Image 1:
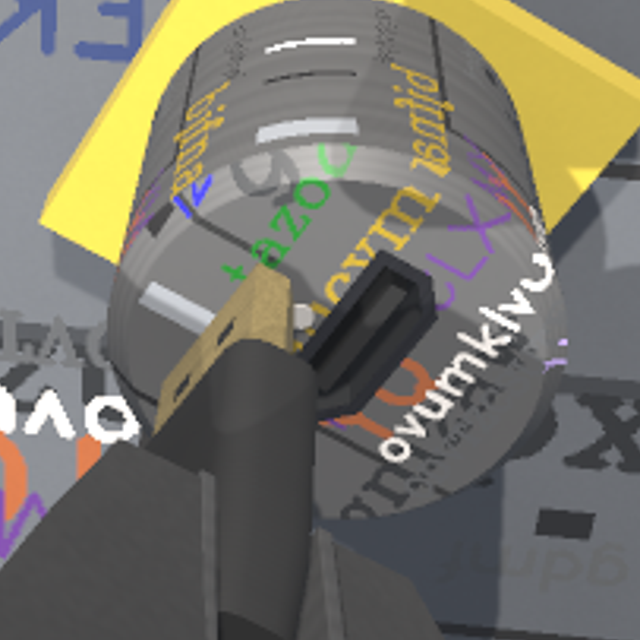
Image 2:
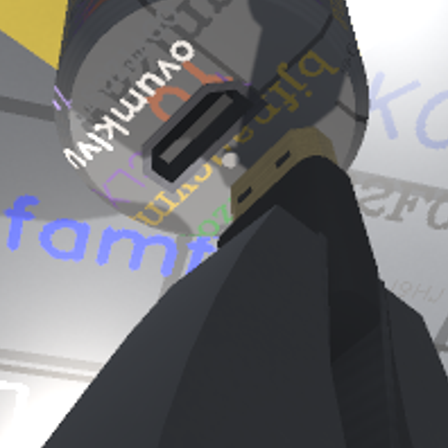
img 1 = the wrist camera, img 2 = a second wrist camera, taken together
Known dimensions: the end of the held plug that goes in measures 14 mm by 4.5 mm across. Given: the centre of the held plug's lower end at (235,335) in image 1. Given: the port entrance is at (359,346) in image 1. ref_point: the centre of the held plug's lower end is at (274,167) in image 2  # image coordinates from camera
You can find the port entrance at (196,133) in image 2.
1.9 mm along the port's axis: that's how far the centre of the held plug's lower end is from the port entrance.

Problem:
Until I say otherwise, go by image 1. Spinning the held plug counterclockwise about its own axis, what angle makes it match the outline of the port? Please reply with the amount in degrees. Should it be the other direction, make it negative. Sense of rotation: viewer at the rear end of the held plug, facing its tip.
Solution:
1

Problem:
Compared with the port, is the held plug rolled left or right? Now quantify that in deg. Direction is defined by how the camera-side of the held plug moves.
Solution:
Right, 1°

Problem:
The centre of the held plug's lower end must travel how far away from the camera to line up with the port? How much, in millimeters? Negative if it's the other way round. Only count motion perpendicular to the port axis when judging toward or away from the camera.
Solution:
2

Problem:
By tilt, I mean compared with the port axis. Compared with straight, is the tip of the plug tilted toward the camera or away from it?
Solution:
The tip is tilted 3° toward the camera.

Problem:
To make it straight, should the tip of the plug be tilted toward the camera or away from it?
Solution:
The tip should be tilted 3° away from the camera.
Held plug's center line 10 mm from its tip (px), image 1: (223,431)
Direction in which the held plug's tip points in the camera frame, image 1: [0.10, -0.50, 0.86]
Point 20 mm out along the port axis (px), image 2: (200,245)
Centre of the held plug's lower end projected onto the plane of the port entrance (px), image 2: (272,158)
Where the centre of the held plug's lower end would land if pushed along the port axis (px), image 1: (236,321)

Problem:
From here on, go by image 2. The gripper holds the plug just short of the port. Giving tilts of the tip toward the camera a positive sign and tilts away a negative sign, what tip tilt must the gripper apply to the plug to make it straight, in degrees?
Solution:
+3°

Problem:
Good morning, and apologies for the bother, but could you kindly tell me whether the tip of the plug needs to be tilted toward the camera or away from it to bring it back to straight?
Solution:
Toward
